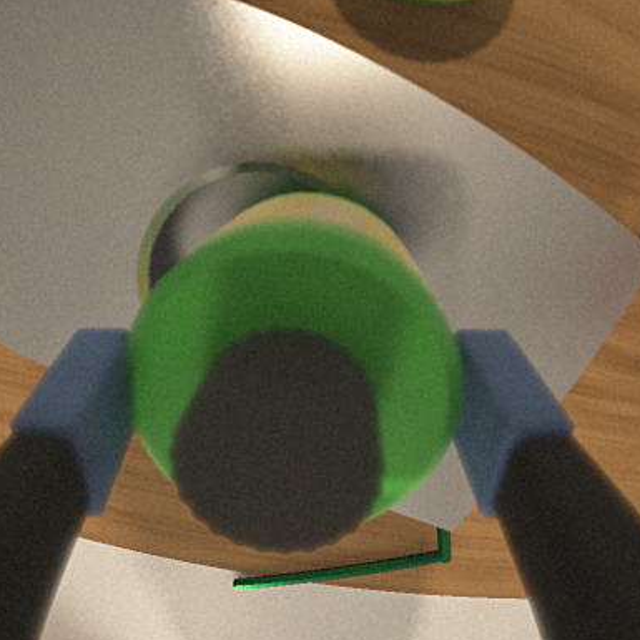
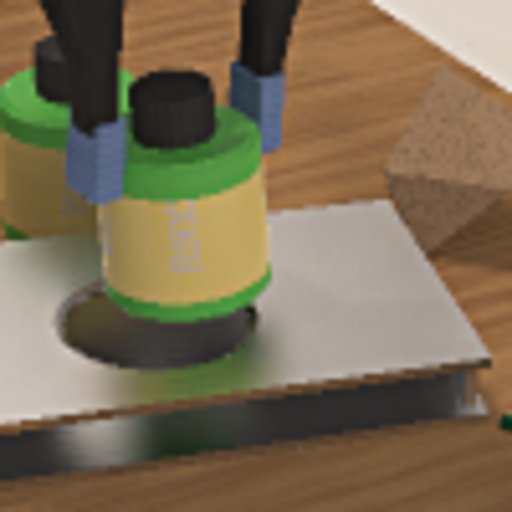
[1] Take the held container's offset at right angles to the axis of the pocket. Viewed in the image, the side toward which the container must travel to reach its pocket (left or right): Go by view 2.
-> Left

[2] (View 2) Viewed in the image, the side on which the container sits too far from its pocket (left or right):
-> Right

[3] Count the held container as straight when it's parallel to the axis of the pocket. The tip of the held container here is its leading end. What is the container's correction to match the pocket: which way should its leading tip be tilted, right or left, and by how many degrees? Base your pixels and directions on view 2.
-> Left, 4 degrees

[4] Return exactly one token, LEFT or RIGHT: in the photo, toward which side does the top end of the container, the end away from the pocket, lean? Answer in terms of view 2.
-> LEFT

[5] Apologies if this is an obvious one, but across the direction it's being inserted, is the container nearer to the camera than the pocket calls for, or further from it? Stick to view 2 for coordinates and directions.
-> further

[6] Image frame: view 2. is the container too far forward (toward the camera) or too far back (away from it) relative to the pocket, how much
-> too far back, 6 mm
